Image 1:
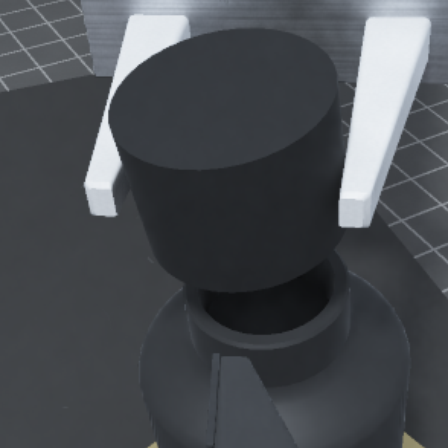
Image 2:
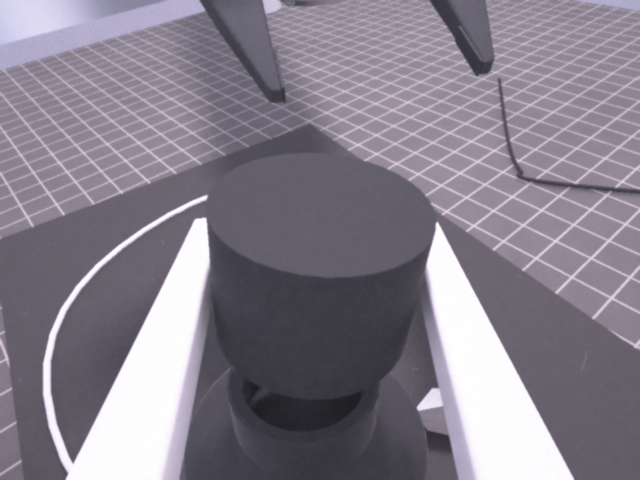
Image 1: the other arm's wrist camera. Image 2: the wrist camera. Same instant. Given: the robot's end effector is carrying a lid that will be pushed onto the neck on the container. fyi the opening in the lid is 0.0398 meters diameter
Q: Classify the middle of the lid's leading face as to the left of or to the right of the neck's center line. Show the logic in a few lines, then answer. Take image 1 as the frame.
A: Leading end at (248, 218), neck at (265, 281)
Gap along the axis ≈ 19.4 mm
Pushed straight on, it lands at (255, 281)
Its miss has a component of 10.1 px left
Scale that way ≈ 4.4 px/mm
Offset = 10.1 / 4.4 = 2.3 mm
Answer: left
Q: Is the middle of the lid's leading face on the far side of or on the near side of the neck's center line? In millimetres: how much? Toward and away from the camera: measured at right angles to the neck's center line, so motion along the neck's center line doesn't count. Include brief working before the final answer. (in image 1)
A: Image 1: leading end at (248, 218), neck at (265, 281)
Image 2: leading end at (311, 318), neck at (303, 374)
Let g be the gap along the axis, d the offset away from image 1's camera, and s the offset to the right in image 1
s ≈ -2.3 mm
In image 1 it looks 13.6 mm out along the axis: 0.69 g + 0.73 d + 0.01 s = 13.6
In image 2 it looks 12.0 mm out along the axis: 0.61 g - 0.78 d - 0.14 s = 12.0
Solving: g = 19.5 mm, d = 0.3 mm
Answer: far side, 0.3 mm
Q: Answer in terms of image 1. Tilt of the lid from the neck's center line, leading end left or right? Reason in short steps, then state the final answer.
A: Leading end at (248, 218)
30 mm back along its center line: (221, 96)
If it were straight, that would be at (234, 96)
The difference has a component of 12.9 px left
At about 5.45 px/mm, that's 12.9 / 5.45 = 2.4 mm
Its rear end leans asin(2.4 / 30) = 5° that way, so its leading end points right
Answer: right
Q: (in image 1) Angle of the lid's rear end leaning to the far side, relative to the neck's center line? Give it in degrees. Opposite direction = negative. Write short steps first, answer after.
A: Leading end at (248, 218)
30 mm back along its center line: (221, 96)
If it were straight, that would be at (234, 96)
The difference has a component of 1.7 px to the far side
At about 3.26 px/mm, that's 1.7 / 3.26 = 0.5 mm
Its rear end leans asin(0.5 / 30) = 1° that way, so its leading end points to the near side
Answer: +1
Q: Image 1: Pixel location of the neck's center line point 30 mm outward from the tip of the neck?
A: (255, 178)
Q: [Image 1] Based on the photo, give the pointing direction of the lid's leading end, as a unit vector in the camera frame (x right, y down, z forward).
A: [0.16, 0.62, 0.77]
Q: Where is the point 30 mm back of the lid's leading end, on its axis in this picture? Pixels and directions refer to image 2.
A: (322, 205)
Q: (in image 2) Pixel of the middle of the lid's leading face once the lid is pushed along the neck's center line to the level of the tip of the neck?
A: (313, 373)
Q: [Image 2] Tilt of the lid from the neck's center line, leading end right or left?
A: left
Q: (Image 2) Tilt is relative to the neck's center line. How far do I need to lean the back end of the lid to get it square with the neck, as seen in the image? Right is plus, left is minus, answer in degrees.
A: -5°
